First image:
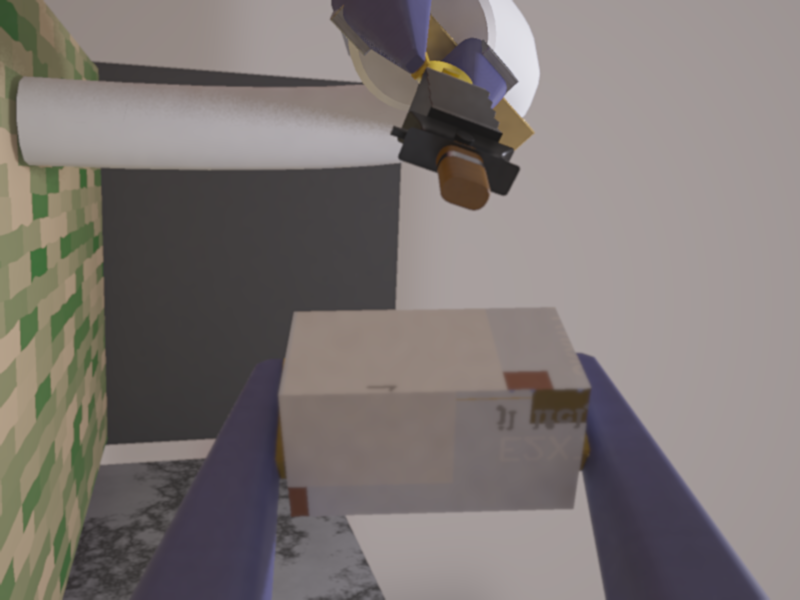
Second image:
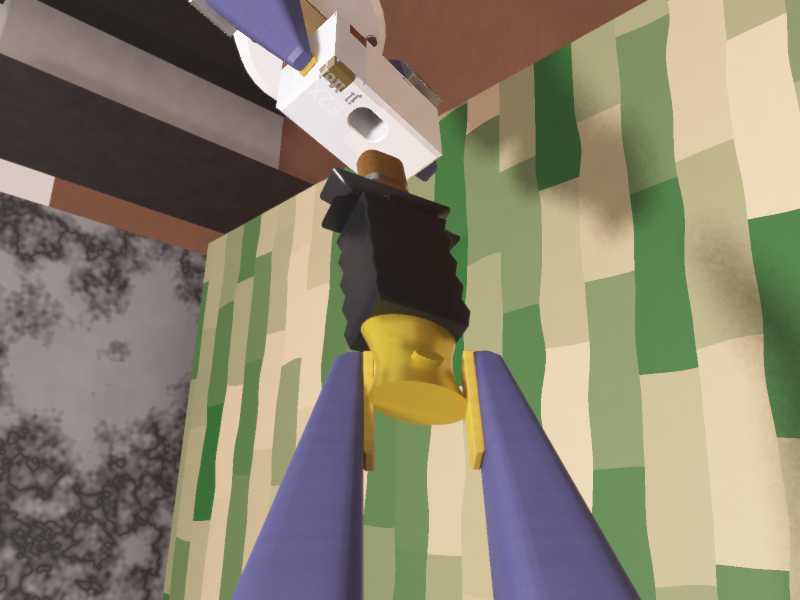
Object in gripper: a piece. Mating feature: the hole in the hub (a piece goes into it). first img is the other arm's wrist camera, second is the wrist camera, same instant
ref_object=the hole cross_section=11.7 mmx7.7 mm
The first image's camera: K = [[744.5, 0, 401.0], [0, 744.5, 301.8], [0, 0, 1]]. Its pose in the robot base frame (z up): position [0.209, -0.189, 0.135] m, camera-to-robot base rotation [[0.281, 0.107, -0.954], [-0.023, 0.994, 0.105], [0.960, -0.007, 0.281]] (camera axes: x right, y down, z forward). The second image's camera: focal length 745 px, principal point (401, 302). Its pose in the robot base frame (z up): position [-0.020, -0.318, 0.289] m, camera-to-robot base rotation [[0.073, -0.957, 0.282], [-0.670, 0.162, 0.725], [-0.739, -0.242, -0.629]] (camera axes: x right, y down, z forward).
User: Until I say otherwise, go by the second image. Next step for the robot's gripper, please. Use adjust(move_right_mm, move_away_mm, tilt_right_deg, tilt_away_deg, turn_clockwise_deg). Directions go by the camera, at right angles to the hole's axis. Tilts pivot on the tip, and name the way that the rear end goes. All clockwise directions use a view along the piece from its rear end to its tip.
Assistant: adjust(-3.0, 16.3, -5, 6, 21)
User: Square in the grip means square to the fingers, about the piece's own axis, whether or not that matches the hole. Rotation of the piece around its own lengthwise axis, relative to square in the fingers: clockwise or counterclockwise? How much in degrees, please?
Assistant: clockwise, 25°
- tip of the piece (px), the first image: (465, 194)
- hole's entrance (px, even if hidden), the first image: (431, 345)
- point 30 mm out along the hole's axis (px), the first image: (421, 270)
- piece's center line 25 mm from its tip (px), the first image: (456, 145)
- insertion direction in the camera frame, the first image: [0.03, 0.48, -0.88]
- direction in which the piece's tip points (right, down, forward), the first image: [0.02, 0.59, -0.81]
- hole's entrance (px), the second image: (367, 125)
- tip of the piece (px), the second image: (379, 165)
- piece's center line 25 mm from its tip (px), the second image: (391, 230)
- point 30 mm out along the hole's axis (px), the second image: (367, 194)
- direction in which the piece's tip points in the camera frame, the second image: [-0.11, -0.67, 0.73]
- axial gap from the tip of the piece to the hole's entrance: 39.3 mm
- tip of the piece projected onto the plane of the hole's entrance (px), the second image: (378, 72)
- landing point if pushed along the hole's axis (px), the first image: (491, 276)
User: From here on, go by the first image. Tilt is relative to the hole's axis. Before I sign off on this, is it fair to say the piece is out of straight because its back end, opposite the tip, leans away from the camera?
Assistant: No
